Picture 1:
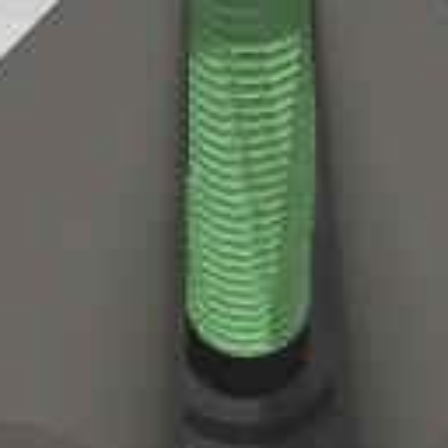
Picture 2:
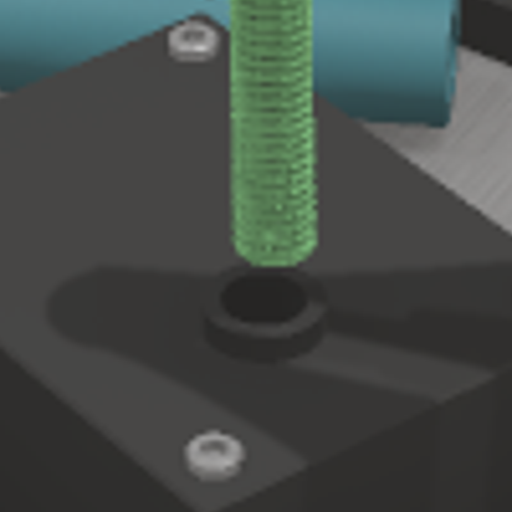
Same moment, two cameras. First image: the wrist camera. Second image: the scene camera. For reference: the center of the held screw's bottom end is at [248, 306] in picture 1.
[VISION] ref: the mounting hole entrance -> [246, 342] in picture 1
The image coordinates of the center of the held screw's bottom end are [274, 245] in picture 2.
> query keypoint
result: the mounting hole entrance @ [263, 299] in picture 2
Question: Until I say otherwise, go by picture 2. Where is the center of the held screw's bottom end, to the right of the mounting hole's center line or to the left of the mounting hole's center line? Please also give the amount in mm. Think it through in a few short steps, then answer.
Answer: Lower end at [274, 245], mounting hole at [263, 299]
Gap along the axis ≈ 6.6 mm
Pushed straight in, it lands at [274, 300]
Its miss has a component of 10.3 px right
Scale that way ≈ 10.33 px/mm
Offset = 10.3 / 10.33 = 1.0 mm
Final answer: 1.0 mm right
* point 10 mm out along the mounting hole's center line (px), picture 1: [245, 266]
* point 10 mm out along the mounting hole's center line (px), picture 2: [264, 215]
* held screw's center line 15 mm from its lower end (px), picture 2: [272, 115]
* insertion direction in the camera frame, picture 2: [0.03, 0.84, 0.55]
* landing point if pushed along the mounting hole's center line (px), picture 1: [248, 355]
